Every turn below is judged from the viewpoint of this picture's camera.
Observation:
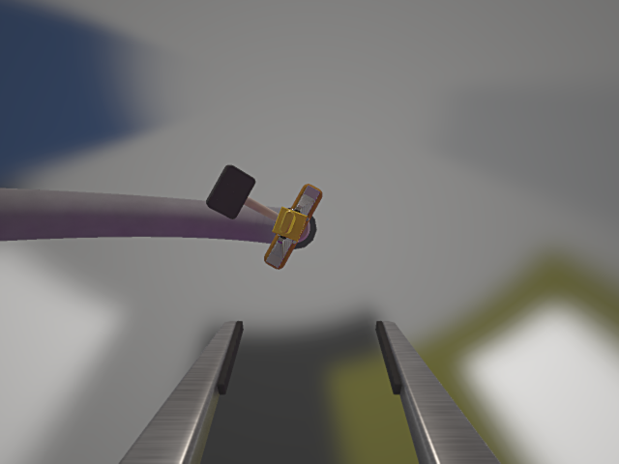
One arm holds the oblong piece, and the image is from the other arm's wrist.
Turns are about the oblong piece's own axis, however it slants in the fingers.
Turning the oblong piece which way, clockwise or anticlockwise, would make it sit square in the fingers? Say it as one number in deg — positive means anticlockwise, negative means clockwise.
-8
